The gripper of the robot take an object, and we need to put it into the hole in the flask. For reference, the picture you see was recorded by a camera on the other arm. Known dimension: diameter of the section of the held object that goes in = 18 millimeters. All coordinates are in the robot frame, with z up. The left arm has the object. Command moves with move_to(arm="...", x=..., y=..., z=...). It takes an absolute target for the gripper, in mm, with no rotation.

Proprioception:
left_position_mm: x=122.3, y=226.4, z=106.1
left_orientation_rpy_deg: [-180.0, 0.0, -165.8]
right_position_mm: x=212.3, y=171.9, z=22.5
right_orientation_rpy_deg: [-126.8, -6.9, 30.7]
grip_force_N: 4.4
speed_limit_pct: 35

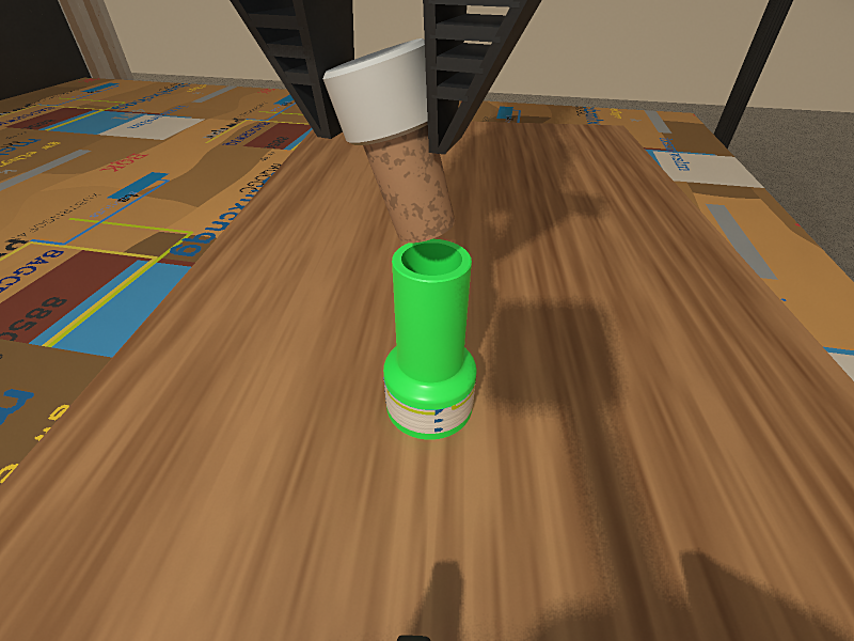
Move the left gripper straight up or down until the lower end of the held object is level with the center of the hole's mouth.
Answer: move_to(arm="left", x=122.3, y=226.4, z=93.3)

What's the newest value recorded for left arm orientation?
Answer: [-180.0, 0.0, -165.8]
